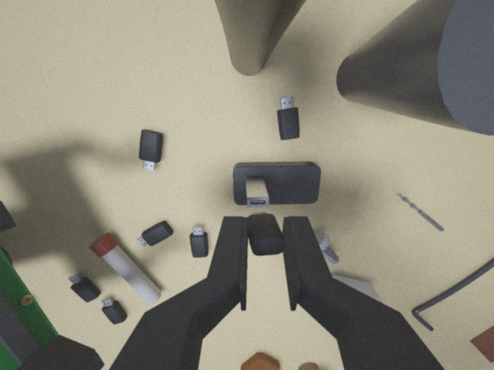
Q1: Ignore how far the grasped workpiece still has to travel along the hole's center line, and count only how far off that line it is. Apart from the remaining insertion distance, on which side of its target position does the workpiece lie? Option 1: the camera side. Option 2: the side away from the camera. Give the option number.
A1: 2

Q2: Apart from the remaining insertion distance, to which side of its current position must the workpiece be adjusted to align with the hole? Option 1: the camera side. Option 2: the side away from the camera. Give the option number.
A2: 1

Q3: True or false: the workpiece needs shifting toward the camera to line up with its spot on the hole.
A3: True

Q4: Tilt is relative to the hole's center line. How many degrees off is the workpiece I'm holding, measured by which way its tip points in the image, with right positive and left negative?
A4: -4°

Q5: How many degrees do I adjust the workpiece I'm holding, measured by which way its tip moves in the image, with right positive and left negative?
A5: 4°
